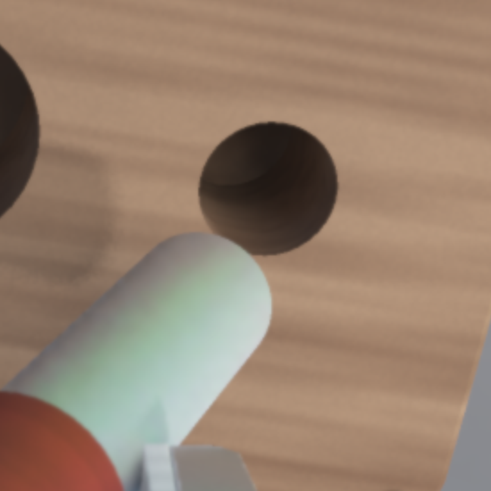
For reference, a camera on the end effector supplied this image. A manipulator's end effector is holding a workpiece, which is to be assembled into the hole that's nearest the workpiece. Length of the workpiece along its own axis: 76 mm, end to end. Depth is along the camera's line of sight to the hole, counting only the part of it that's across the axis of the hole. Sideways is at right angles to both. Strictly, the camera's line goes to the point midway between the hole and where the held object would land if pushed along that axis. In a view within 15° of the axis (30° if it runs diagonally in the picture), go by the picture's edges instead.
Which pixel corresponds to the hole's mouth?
(268, 189)

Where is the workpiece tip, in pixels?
(201, 300)

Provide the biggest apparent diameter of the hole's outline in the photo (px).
142 px

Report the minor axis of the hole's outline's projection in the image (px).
131 px

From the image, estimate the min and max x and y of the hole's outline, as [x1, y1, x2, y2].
[198, 121, 337, 255]

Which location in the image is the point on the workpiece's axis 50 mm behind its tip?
(43, 471)

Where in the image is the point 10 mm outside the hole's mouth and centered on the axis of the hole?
(282, 212)

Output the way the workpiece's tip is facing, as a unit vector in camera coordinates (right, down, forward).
[0.42, -0.32, 0.85]

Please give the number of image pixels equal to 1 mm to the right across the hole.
8.3

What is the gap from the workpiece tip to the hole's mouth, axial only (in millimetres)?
15.9 mm

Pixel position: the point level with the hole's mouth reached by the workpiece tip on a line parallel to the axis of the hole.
(185, 257)

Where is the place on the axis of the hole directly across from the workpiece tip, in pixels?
(290, 227)

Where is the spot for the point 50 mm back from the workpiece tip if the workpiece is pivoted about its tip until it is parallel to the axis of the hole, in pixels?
(272, 482)

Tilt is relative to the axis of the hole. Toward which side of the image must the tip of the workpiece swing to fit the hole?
Left

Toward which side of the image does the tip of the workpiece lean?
Right

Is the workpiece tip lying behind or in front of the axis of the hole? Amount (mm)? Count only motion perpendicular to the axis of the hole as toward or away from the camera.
behind, 3.4 mm

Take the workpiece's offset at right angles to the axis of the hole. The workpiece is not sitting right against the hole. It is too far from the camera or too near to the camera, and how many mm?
Too far from the camera, by 3.4 mm.

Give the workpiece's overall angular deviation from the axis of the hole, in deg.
24 deg
